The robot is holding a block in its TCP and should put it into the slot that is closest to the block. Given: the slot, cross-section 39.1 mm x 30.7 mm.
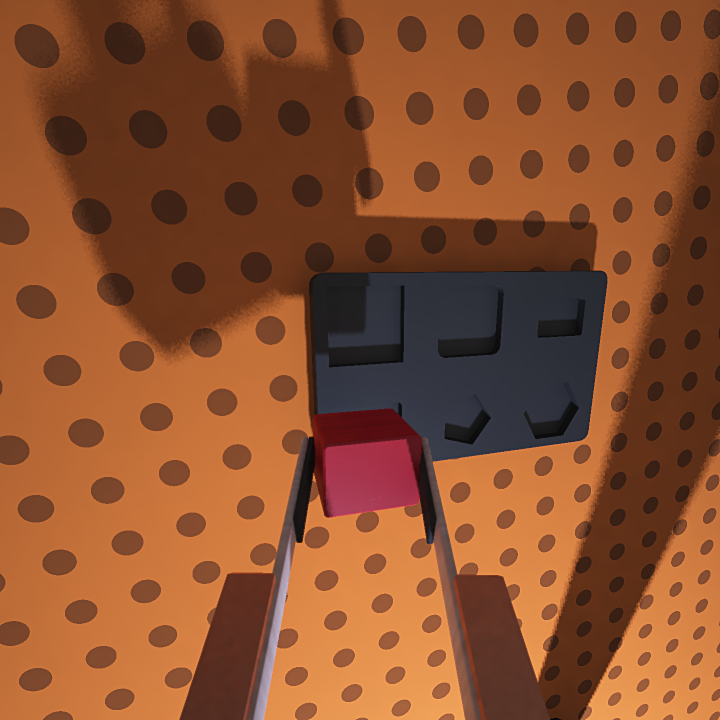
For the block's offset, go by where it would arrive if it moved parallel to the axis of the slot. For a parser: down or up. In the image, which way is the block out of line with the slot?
up

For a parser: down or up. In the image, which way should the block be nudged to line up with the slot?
down

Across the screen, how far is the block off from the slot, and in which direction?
14 mm to the left

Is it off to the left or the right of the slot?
left
